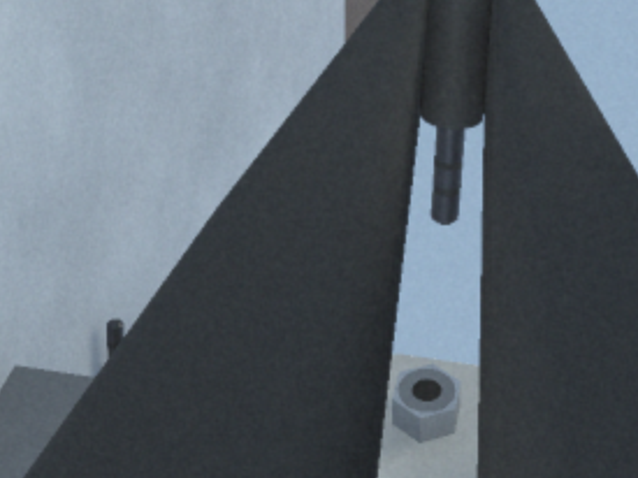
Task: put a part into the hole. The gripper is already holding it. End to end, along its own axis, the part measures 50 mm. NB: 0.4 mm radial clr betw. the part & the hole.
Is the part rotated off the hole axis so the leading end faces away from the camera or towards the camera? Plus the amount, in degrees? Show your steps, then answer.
If it were straight, the part would be seen about 50° from end-on
It's seen about 62° from end-on
Its tail end leans 62 - 50 = 12° away from the camera, so its leading end points towards the camera
Answer: towards, 12 deg
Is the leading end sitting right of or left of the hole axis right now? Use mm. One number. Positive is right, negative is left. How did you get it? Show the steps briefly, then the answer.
Leading end at (444,220), hole at (426,390)
Gap along the axis ≈ 33.5 mm
Pushed straight in, it lands at (438,403)
Its miss has a component of 12.2 px right
Scale that way ≈ 7.11 px/mm
Offset = 12.2 / 7.11 = 1.7 mm
Answer: 1.7
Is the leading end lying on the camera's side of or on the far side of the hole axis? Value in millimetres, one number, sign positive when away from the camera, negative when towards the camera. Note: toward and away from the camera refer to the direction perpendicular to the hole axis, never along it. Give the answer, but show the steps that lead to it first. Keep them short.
Leading end at (444,220), hole at (426,390)
Gap along the axis ≈ 33.5 mm
Pushed straight in, it lands at (438,403)
Its miss has a component of 12.7 px towards the camera
Scale that way ≈ 5.44 px/mm
Offset = 12.7 / 5.44 = 2.3 mm
Answer: -2.3
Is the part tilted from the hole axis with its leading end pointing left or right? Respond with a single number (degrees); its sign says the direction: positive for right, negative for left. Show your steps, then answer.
Leading end at (444,220)
20 mm back along its center line: (455,70)
If it were straight, that would be at (448,87)
The difference has a component of 6.6 px right
At about 8.6 px/mm, that's 6.6 / 8.6 = 0.8 mm
Its tail end leans asin(0.8 / 20) = 2° that way, so its leading end points left
Answer: -2
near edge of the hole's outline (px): (426,401)
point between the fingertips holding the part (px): (458,29)
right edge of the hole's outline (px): (441,390)
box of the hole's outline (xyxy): [411, 378, 441, 401]
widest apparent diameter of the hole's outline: 30 px
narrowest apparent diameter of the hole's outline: 23 px
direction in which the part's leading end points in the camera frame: [-0.05, 0.92, 0.39]
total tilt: 13 deg
